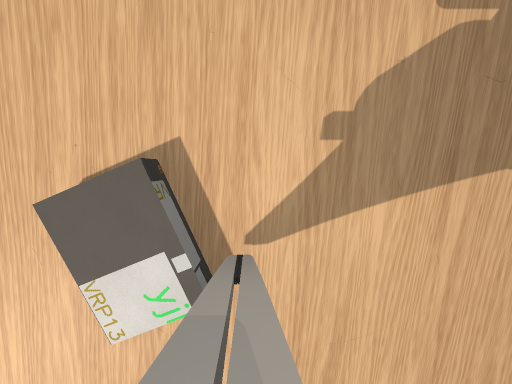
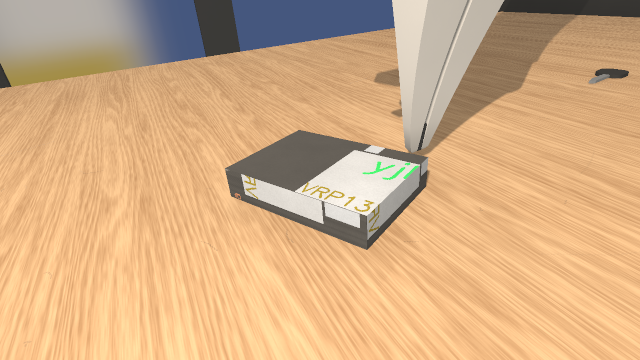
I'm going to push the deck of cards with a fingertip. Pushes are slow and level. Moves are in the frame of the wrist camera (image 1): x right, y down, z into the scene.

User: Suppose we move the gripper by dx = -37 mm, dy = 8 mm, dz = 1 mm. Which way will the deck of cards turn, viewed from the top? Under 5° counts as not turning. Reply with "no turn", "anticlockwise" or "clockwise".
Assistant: clockwise

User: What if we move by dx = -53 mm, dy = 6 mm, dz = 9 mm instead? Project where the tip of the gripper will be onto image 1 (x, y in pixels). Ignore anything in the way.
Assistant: [151, 262]

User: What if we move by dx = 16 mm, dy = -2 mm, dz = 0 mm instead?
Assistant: [270, 253]
